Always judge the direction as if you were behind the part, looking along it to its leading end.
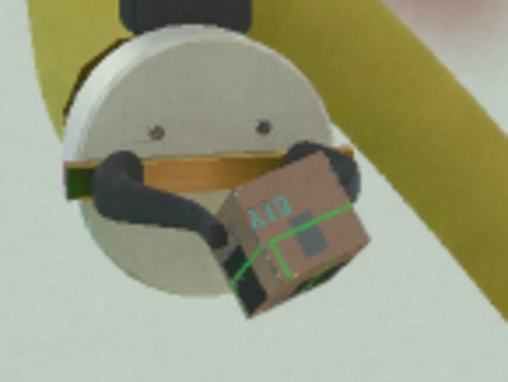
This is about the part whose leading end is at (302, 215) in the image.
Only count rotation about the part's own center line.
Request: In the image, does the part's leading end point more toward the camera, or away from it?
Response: Toward
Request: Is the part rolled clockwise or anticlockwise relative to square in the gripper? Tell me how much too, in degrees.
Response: 19.5° clockwise
